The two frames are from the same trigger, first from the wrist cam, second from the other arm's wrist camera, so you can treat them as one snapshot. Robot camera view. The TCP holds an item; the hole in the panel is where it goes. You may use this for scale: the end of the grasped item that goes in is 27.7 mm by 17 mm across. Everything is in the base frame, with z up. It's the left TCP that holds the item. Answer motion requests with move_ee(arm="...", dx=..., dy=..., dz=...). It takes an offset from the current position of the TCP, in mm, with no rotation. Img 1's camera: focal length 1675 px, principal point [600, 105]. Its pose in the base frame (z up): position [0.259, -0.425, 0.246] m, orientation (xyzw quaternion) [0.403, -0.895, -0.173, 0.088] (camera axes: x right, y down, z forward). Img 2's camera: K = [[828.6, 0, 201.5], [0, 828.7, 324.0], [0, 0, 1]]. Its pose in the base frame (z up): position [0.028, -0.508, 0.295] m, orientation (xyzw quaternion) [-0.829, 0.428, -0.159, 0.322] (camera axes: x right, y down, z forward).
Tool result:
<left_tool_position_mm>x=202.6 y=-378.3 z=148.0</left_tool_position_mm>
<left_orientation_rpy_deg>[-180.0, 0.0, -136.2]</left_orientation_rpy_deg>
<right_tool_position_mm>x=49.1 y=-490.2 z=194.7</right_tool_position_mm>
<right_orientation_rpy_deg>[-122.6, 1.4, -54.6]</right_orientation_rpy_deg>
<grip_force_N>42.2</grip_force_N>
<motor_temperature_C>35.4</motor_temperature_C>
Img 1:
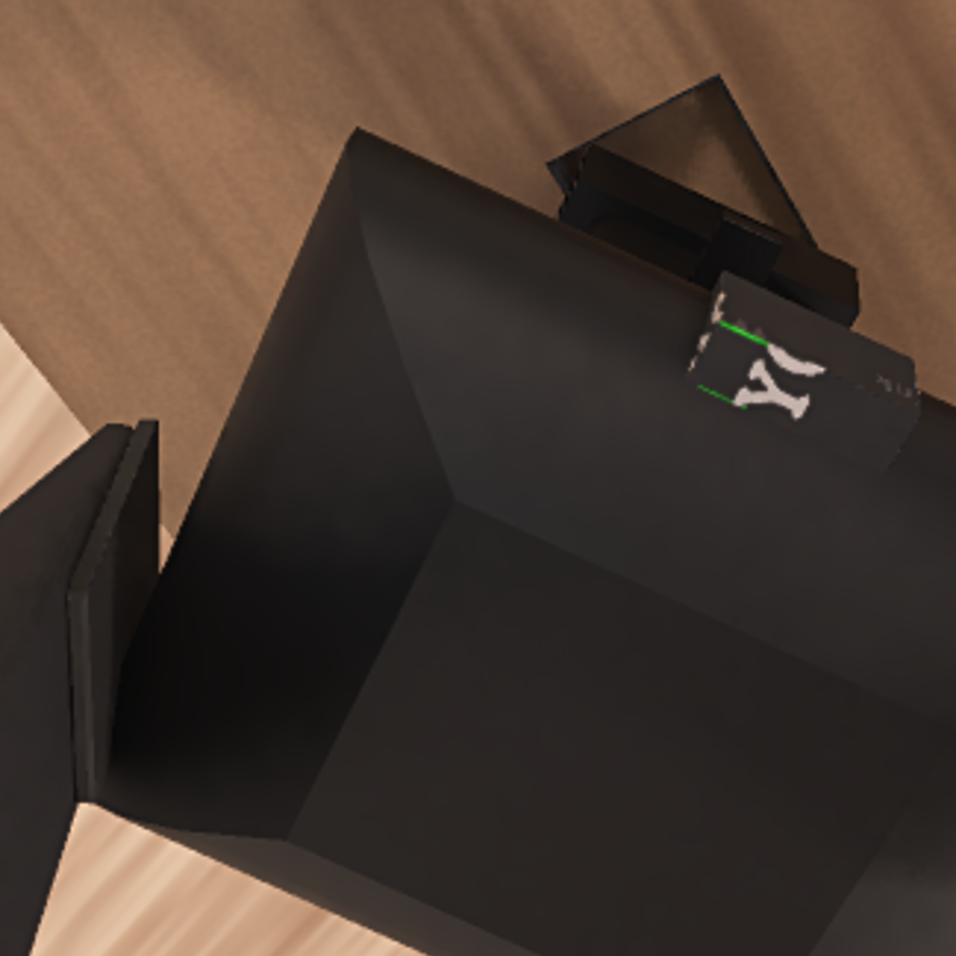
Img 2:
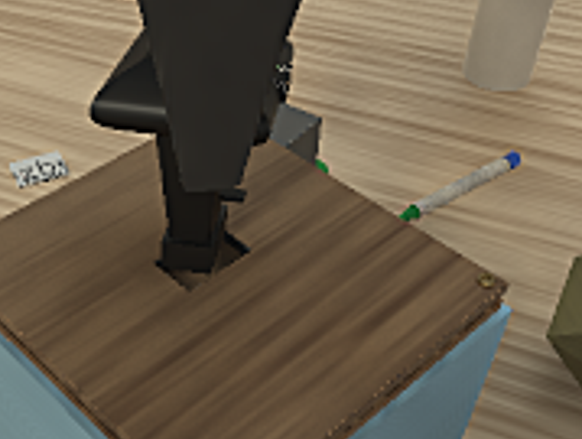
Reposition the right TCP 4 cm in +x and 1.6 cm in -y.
move_ee(arm="right", dx=40.0, dy=-16.0, dz=0.0)
